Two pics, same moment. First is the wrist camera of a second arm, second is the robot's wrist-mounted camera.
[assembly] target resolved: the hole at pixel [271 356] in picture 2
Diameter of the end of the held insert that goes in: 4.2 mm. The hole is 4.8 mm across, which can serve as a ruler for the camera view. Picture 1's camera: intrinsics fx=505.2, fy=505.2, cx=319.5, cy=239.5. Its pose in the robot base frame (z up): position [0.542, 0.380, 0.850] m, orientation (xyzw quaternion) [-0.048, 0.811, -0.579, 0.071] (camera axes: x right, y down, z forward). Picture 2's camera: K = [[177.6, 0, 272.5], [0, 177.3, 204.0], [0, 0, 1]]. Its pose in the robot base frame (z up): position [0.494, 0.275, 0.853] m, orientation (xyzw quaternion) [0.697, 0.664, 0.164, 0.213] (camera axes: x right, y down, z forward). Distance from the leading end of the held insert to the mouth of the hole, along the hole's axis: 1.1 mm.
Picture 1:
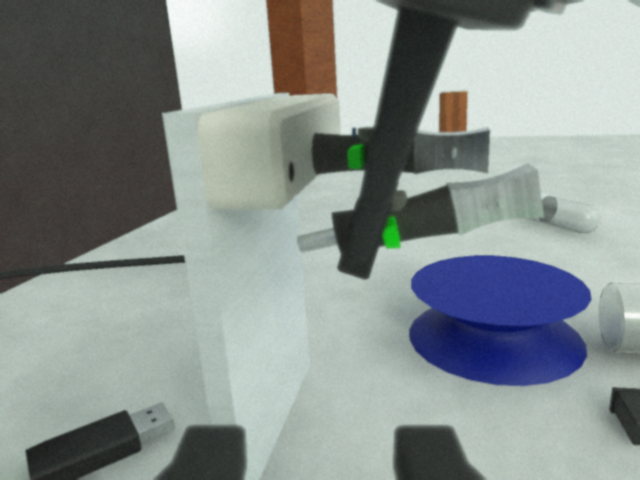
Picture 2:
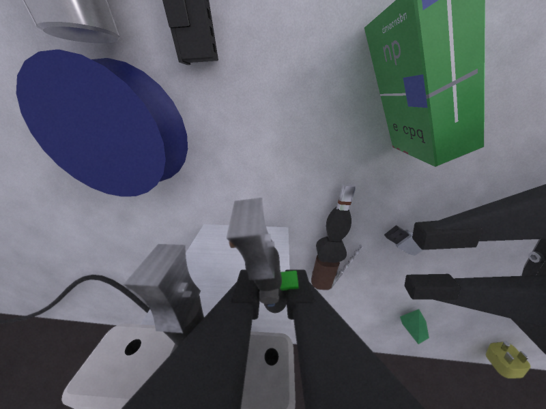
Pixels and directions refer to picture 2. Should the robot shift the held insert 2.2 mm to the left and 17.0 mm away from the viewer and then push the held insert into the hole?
No. That move goes the wrong way. Tilt the held insert's rear end 8° to the right and 12° away from the viewer, pivoting on its tip. Shift the held insert 2.2 mm to the left and 17.0 mm toward the viewer. Then slide it straight in.
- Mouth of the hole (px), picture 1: (291, 171)
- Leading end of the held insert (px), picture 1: (299, 244)
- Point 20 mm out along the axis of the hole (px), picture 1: (378, 170)
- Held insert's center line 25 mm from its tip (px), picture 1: (404, 220)
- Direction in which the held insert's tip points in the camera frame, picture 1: [-0.96, 0.22, 0.16]
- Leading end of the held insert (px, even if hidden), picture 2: (278, 304)
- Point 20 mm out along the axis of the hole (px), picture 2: (271, 327)
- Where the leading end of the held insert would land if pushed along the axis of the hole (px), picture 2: (278, 306)
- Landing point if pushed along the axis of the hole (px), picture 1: (294, 244)
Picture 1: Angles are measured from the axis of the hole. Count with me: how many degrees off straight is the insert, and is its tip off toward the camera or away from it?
5 degrees, toward the camera.
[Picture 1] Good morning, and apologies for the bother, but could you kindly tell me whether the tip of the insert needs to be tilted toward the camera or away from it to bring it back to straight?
Away
